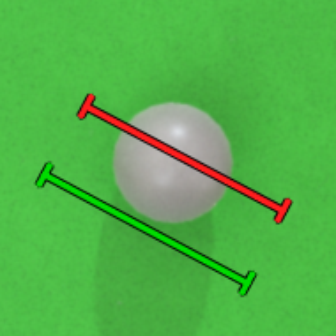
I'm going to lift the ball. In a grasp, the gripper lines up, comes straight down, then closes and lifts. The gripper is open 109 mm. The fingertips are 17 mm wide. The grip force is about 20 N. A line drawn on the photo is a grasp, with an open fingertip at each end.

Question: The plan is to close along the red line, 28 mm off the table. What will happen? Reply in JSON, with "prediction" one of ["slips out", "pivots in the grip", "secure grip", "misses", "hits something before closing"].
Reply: {"prediction": "secure grip"}
